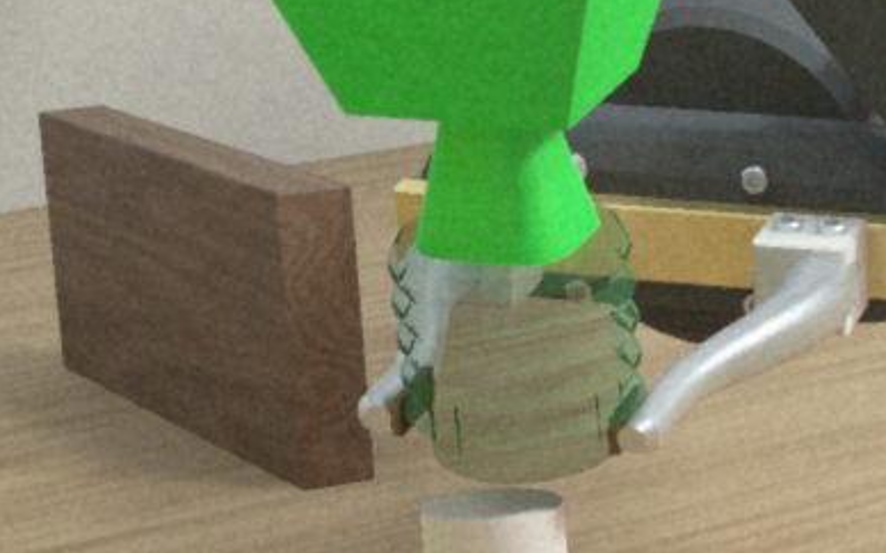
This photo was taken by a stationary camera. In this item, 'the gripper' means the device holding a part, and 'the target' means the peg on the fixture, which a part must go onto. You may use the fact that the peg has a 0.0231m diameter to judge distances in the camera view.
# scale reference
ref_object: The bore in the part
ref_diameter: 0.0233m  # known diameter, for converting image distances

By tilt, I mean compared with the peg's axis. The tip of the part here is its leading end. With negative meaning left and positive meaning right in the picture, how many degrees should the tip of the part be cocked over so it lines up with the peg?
-2.0°
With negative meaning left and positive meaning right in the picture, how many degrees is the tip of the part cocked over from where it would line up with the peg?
2.0°
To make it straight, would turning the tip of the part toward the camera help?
Yes
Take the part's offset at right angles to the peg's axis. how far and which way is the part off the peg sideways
7 mm right
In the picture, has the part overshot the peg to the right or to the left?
It has overshot to the right.
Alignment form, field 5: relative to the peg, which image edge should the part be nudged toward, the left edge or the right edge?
Left edge
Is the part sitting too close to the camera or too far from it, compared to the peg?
Too far
